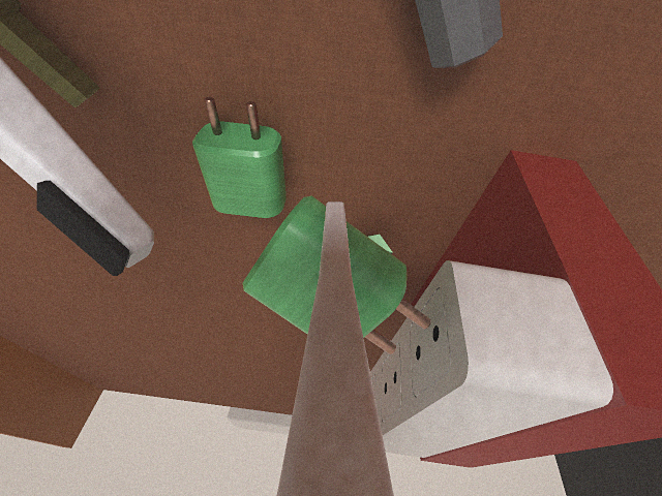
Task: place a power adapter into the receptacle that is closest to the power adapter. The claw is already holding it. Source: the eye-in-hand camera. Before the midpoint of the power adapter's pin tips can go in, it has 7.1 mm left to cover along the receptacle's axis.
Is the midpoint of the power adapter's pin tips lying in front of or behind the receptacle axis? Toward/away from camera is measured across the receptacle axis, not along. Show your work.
Leading end at [410, 337], receptacle at [426, 343]
Gap along the axis ≈ 7.1 mm
Pushed straight in, it lands at [428, 340]
Its miss has a component of 2.0 px toward the viewer
Scale that way ≈ 0.95 px/mm
Offset = 2.0 / 0.95 = 2.1 mm
Answer: In front
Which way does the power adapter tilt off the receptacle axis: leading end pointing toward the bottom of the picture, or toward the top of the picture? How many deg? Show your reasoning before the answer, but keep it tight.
Leading end at [410, 337]
50 mm back along its center line: [299, 259]
If it were straight, that would be at [276, 317]
The difference has a component of 57.8 px toward the top of the picture
At about 2.8 px/mm, that's 57.8 / 2.8 = 20.6 mm
Its rear end leans asin(20.6 / 50) = 24° that way, so its leading end points toward the bottom of the picture
Answer: Down, 24°
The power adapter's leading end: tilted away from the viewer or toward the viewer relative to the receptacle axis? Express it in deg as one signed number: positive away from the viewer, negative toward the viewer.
12
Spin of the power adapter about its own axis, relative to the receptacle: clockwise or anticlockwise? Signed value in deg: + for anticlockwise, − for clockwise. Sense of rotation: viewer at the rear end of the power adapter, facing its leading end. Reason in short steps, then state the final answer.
Across its leading end, its midline runs from [390, 352] to [431, 321]
Matched to the receptacle, that would run from [391, 345] to [431, 328]
So it's rolled about 17° anticlockwise
Answer: 17
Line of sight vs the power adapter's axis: 64°
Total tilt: 27°
